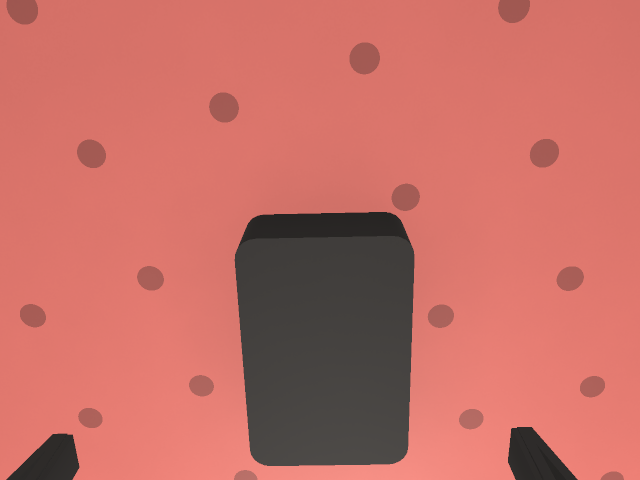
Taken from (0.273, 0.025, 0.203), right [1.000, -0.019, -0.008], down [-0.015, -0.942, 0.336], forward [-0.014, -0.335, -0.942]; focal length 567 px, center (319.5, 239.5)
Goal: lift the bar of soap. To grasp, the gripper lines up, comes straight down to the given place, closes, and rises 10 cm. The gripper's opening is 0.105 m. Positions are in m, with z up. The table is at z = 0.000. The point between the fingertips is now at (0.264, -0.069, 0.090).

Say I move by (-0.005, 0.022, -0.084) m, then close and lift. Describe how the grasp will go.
It's held firmly, and lifts cleanly.

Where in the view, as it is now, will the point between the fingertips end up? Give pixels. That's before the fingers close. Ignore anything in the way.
(289, 244)

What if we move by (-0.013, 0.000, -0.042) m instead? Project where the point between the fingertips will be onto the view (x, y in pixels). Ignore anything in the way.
(257, 355)

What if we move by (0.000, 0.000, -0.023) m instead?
(296, 391)

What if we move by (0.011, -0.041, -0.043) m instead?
(335, 459)

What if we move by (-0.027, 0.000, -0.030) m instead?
(205, 377)

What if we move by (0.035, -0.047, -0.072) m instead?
(395, 419)
